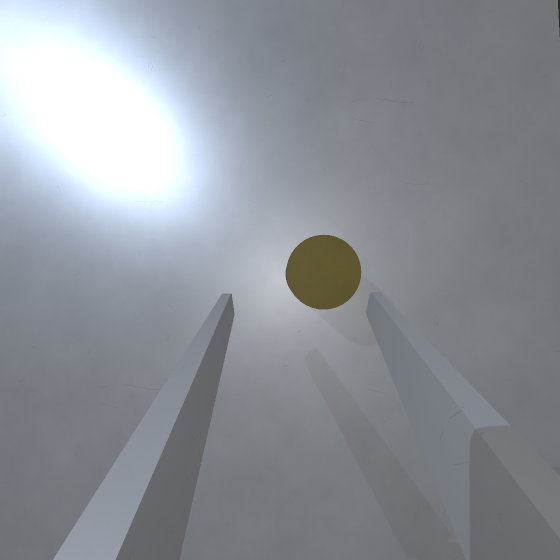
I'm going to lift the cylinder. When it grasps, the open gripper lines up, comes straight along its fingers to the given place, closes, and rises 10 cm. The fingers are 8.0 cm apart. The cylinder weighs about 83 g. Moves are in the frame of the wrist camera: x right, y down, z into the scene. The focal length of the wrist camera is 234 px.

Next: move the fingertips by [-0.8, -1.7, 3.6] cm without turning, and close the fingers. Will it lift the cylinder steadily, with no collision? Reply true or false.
false

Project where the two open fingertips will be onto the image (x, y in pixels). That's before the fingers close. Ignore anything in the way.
[231, 275] and [338, 274]

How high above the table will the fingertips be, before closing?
2.8 cm
